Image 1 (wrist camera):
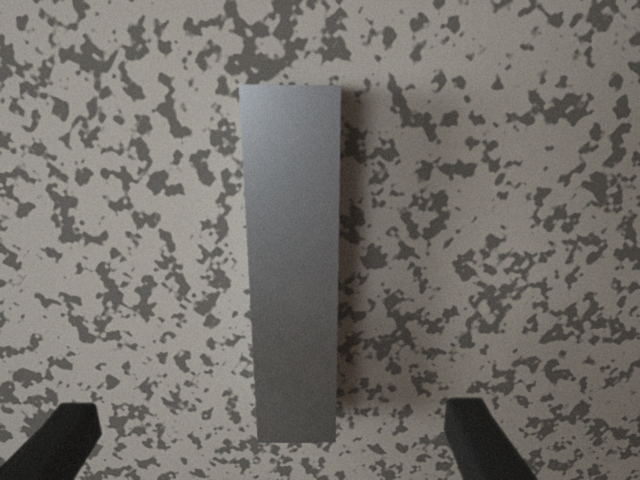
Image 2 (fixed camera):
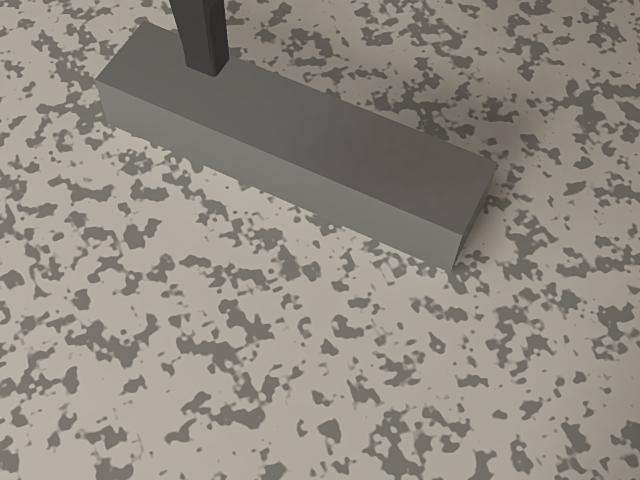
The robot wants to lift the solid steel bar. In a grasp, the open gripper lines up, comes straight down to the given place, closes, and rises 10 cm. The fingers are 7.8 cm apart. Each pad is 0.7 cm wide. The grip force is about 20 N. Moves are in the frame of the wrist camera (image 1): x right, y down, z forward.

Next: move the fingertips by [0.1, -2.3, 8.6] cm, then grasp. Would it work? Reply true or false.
true

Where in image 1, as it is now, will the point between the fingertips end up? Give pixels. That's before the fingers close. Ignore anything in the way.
[297, 281]

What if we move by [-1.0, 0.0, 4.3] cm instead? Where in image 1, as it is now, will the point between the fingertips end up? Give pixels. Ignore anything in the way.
[257, 364]

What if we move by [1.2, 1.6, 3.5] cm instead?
[323, 423]

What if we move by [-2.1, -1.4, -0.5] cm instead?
[173, 359]

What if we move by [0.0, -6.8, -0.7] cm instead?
[269, 109]
